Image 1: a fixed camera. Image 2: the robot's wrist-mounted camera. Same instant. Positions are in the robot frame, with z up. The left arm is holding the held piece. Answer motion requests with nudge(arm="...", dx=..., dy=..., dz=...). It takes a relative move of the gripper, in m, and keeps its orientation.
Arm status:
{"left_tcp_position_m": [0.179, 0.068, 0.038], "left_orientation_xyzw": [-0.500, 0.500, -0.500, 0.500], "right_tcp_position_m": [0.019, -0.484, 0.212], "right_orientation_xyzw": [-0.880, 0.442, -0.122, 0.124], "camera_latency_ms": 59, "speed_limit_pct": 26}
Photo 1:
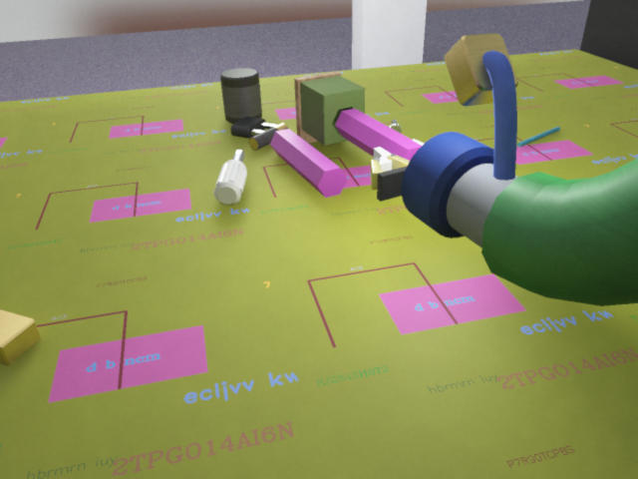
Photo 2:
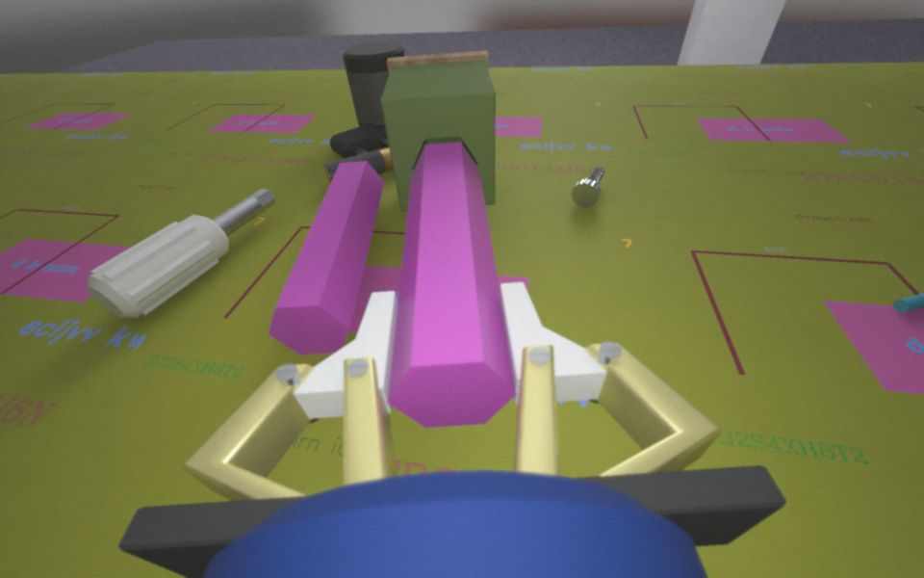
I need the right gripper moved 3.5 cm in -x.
nudge(arm="right", dx=-0.035, dy=0.000, dz=0.000)
